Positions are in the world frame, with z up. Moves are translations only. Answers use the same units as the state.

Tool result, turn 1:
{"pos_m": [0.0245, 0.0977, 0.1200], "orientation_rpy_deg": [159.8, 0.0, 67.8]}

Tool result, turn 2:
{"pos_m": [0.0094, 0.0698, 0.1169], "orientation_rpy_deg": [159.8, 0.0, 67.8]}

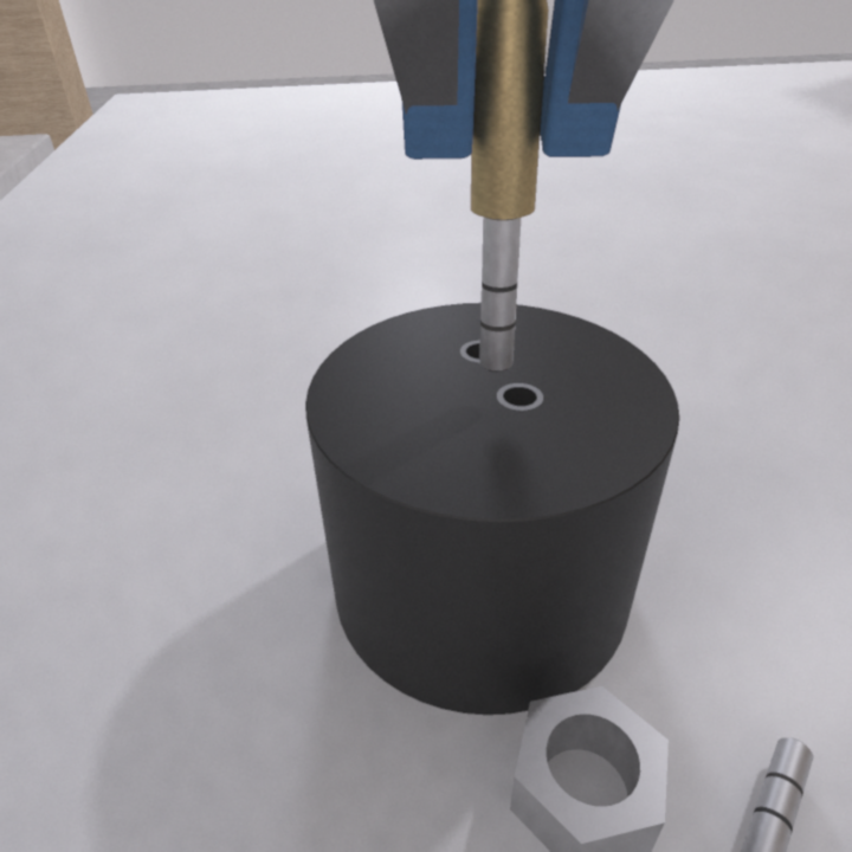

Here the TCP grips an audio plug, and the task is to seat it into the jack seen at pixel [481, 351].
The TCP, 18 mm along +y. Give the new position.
[0.0094, 0.0878, 0.1169]

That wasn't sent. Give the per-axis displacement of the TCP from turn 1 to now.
[-0.0151, -0.0279, -0.0031]
